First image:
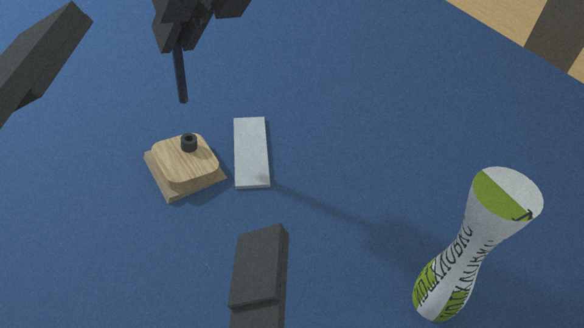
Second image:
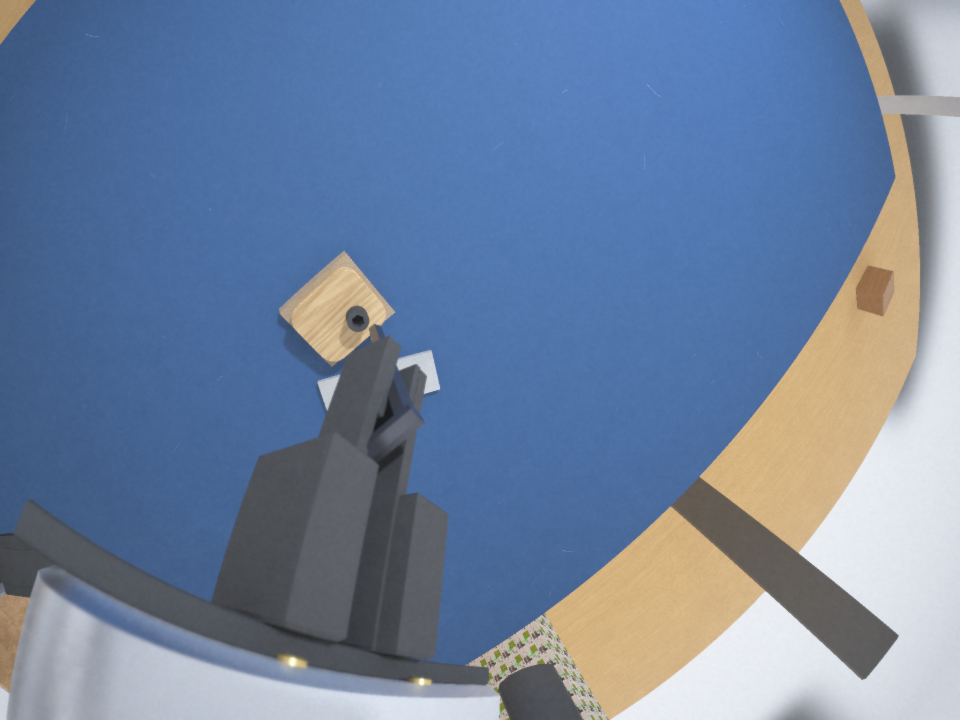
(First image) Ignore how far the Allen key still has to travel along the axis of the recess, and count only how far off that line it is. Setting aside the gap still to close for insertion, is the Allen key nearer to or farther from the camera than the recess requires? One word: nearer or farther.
farther

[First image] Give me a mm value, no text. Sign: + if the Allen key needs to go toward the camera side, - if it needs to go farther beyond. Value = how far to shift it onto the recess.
5.6

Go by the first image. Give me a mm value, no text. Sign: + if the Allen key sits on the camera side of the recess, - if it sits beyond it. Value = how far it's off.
-5.6

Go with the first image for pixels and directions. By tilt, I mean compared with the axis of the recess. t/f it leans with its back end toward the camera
true

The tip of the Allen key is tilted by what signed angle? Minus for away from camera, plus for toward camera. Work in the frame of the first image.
-2°

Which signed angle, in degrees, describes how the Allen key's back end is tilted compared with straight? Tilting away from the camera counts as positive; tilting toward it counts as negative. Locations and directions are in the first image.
-2°

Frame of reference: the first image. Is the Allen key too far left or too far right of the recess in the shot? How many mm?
Left, 2.6 mm

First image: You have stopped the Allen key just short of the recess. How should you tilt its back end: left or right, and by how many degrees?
Right, 4°

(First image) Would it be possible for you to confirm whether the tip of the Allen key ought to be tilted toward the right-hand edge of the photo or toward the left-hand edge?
It ought to be tilted toward the left-hand edge.

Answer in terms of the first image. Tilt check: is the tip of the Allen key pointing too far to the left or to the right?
right
